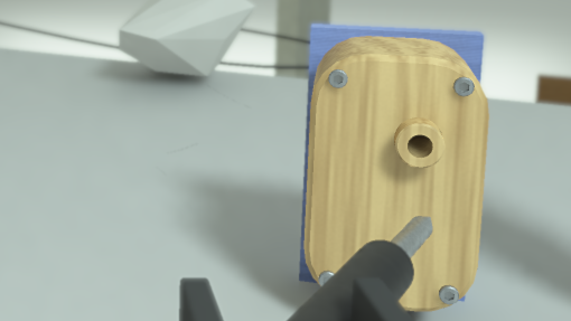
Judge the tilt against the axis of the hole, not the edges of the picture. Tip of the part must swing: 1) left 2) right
1
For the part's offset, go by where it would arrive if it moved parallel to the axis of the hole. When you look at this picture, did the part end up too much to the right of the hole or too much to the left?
left
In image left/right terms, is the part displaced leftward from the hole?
Yes
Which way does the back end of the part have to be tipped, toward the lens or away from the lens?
Away from the lens
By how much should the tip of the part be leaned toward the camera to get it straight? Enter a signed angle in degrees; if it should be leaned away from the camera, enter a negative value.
6°
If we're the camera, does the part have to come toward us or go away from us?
away from us
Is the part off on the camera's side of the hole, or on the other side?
the camera's side
